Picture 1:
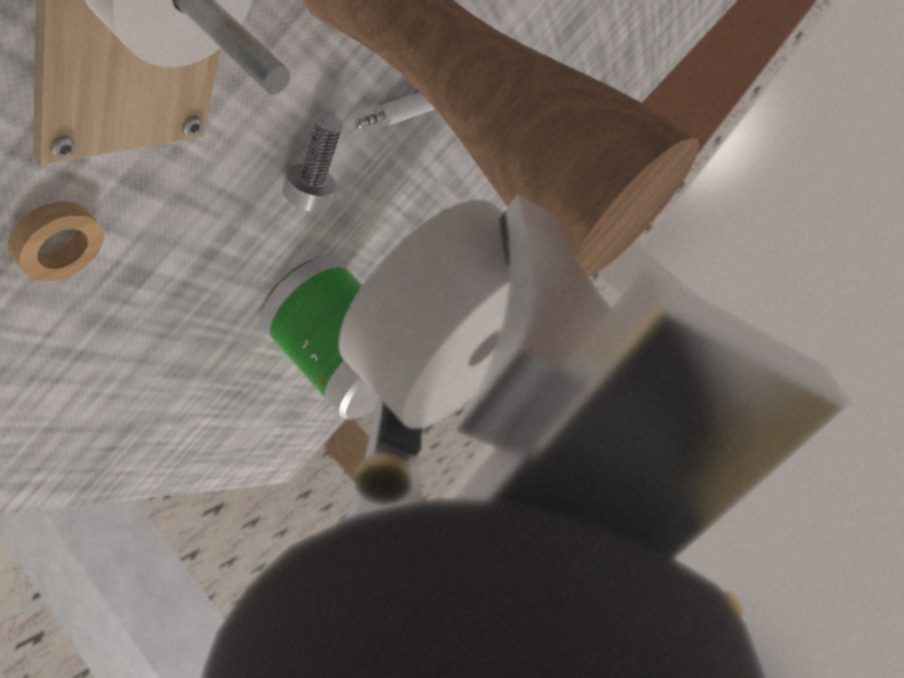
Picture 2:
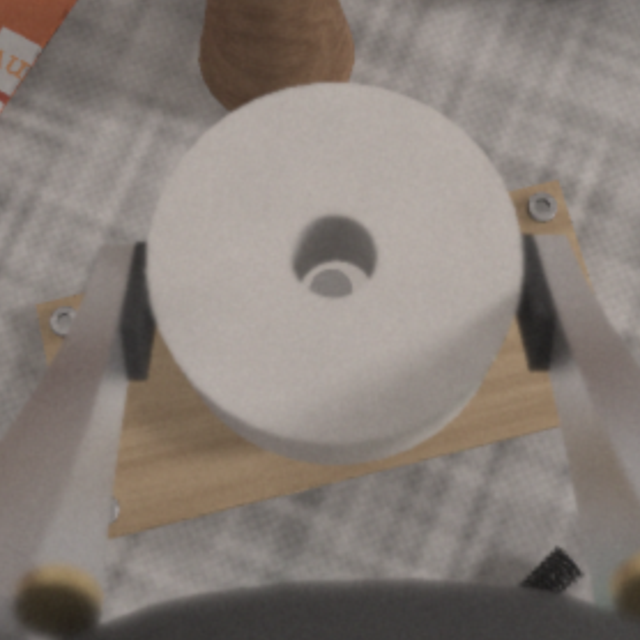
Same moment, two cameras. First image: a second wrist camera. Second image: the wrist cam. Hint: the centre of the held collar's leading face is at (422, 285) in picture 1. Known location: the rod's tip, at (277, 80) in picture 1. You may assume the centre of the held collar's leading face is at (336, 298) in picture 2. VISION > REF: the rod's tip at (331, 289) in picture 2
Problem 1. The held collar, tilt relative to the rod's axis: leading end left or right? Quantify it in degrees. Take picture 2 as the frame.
right, 1°
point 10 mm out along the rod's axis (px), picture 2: (331, 272)

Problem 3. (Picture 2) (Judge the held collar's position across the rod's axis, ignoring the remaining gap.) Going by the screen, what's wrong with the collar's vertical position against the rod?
It's low

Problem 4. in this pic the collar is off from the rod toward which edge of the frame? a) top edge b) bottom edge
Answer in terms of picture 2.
b
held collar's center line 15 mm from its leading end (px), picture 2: (334, 260)

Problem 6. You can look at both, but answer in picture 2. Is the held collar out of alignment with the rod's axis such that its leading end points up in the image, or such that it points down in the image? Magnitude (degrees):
0°
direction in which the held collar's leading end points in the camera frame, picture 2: [0.03, 0.26, 0.97]
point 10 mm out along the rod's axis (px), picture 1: (304, 107)
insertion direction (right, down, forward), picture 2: [0.01, 0.26, 0.96]
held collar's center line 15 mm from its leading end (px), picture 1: (480, 341)
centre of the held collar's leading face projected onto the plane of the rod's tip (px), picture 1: (206, 70)
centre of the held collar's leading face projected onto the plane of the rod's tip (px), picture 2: (333, 405)

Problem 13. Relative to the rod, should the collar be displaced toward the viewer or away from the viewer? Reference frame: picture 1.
Away from the viewer
